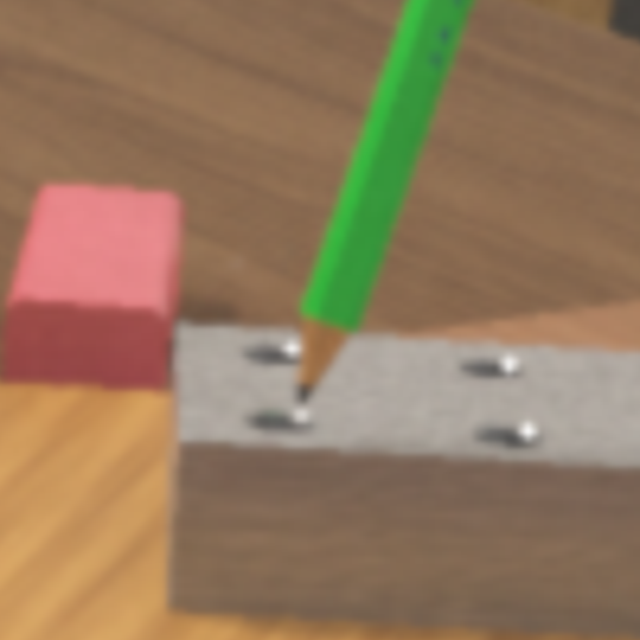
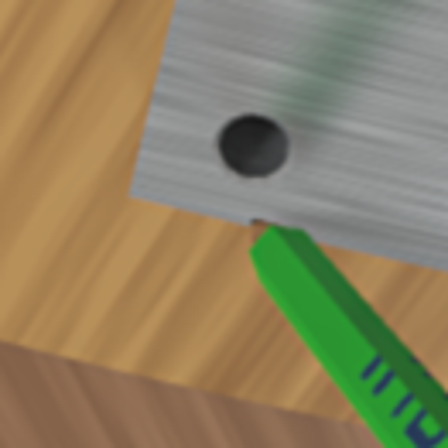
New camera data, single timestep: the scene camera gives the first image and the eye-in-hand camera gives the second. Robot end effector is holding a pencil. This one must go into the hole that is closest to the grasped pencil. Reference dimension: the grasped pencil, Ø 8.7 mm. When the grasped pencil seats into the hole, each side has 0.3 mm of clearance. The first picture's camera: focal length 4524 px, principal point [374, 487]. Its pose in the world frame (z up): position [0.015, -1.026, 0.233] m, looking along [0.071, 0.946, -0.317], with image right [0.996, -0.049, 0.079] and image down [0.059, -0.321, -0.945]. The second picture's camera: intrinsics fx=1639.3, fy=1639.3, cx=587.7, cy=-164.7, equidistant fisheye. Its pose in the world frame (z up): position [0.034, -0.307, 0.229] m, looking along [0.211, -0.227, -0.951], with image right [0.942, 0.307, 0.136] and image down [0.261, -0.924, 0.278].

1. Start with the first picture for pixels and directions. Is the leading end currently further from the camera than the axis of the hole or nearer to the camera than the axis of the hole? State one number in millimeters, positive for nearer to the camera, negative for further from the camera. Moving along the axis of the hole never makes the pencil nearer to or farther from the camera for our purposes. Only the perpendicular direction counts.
+8
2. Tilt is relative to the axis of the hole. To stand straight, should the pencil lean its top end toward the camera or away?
toward
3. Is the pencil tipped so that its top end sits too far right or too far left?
right
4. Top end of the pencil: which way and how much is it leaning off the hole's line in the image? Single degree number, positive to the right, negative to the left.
14.8°
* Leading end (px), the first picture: [299, 406]
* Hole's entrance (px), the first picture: [280, 421]
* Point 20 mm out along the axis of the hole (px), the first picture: [290, 287]
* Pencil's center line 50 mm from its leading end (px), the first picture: [415, 72]
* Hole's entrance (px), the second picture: [253, 149]
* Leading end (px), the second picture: [254, 221]
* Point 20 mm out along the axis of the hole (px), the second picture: [245, 224]
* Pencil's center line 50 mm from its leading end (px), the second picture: [383, 381]
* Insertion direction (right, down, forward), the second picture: [-0.14, -0.28, 0.95]
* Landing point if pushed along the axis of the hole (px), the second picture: [256, 203]
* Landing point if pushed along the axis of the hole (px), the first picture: [297, 438]
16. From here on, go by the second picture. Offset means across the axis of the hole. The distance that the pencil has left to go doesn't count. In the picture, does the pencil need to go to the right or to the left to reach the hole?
It needs to go to the left.
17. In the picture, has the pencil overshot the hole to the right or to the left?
It has overshot to the right.
